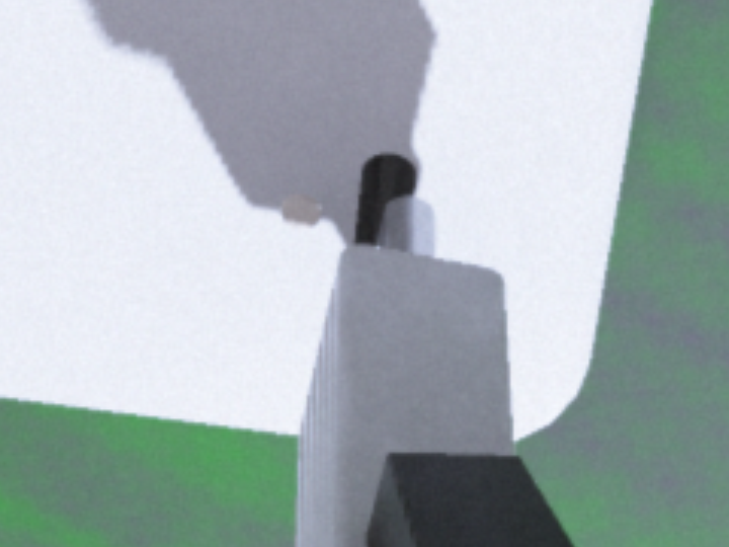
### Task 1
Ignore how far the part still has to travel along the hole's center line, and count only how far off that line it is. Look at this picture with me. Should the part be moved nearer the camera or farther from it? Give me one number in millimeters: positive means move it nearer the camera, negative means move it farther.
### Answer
+1.1 mm

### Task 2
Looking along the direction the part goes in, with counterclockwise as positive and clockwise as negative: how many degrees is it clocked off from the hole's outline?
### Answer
-5°

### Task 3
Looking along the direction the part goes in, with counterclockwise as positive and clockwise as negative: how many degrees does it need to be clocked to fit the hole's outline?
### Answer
5°

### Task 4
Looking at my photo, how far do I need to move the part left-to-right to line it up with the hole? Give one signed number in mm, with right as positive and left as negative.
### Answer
-0.7 mm

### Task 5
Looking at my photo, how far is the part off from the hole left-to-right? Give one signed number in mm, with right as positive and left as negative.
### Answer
+0.7 mm

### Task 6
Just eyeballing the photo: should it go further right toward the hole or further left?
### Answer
It should go further left.
